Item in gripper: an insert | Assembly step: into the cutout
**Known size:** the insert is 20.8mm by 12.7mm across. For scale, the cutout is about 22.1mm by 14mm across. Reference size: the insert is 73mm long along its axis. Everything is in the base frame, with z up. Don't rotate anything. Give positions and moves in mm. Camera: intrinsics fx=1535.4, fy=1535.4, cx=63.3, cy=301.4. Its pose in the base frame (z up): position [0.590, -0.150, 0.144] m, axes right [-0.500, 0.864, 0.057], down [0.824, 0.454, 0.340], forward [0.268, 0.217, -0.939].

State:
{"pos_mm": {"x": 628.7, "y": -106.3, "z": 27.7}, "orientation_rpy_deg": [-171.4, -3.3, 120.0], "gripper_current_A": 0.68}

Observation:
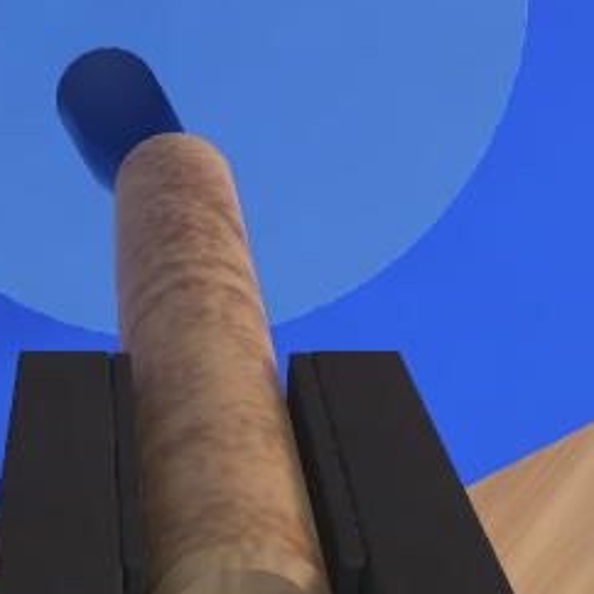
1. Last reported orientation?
[-171.4, -3.3, 120.0]
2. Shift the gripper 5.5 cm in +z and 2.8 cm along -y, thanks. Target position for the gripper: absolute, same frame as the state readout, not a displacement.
{"x": 628.7, "y": -134.3, "z": 82.7}
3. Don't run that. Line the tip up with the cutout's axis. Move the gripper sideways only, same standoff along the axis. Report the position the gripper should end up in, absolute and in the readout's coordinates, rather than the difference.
{"x": 629.1, "y": -107.9, "z": 27.7}
